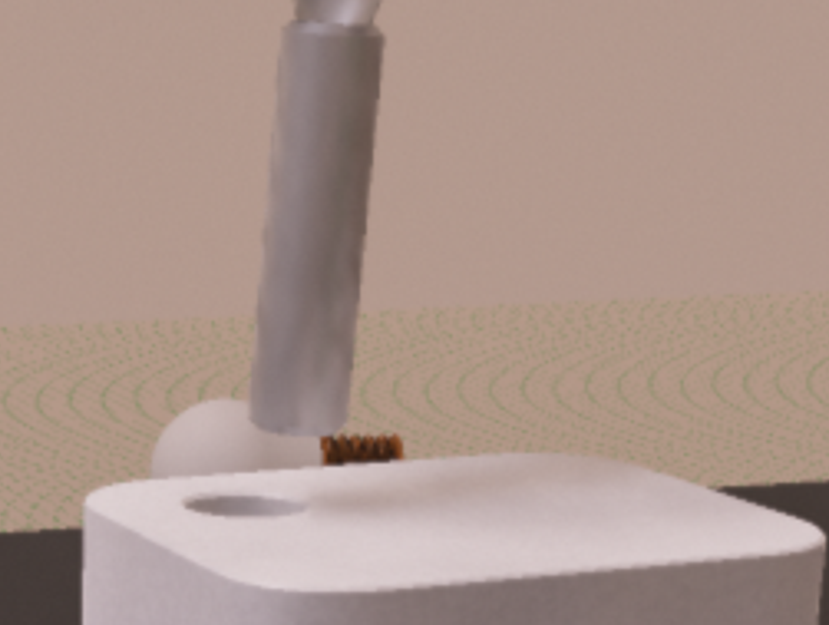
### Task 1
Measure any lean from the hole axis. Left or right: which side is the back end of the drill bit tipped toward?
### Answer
Right
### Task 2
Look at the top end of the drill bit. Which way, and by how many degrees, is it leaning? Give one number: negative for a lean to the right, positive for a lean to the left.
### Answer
-3°
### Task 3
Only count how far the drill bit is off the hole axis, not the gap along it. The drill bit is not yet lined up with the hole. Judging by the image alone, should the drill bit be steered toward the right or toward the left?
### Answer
Toward the left
